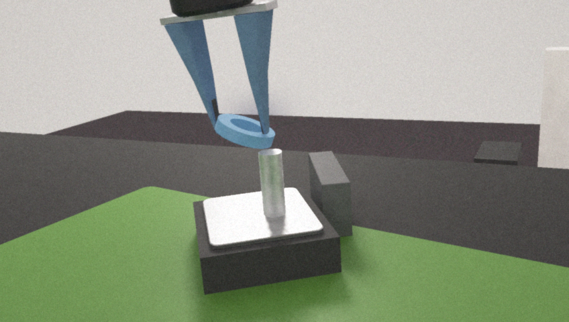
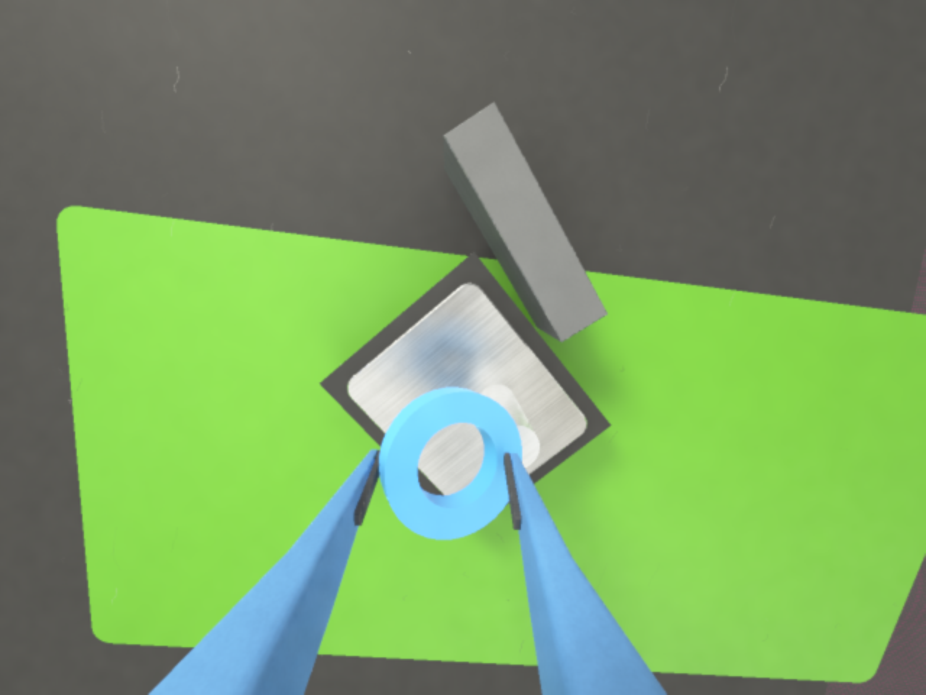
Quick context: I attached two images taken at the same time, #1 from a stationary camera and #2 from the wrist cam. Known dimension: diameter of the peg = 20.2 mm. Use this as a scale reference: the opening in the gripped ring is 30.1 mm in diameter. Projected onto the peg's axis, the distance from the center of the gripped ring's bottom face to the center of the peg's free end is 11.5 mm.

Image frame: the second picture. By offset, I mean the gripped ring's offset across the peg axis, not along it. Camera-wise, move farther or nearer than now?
Farther
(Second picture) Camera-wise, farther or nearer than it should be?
Nearer
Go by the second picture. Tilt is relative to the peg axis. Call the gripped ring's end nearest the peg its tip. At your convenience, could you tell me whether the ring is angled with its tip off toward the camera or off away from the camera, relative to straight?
Away
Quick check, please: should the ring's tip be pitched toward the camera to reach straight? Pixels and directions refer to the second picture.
Yes
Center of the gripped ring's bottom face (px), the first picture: [243, 136]
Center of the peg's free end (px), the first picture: [269, 152]
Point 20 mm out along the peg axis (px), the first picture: [267, 129]
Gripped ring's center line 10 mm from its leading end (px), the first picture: [246, 125]
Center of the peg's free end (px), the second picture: [515, 448]
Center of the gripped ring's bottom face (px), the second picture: [448, 455]
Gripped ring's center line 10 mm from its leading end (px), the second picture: [458, 464]
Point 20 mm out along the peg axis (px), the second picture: [525, 474]
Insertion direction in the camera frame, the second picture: [-0.04, -0.20, 0.98]
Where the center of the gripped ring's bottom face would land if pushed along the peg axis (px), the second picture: [448, 442]
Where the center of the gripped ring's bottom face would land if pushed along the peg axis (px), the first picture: [244, 149]
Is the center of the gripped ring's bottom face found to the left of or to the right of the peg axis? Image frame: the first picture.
Left
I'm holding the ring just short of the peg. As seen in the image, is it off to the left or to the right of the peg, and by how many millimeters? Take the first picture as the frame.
To the left, 21.6 mm
